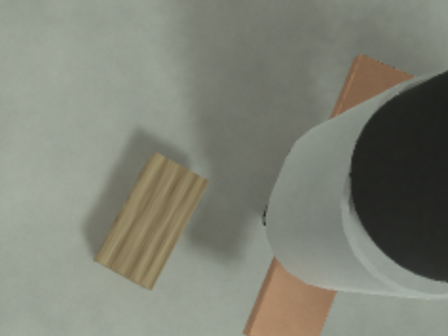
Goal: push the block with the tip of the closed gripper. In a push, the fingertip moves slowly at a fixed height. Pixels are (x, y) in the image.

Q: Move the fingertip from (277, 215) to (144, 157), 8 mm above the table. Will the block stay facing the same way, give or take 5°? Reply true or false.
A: false
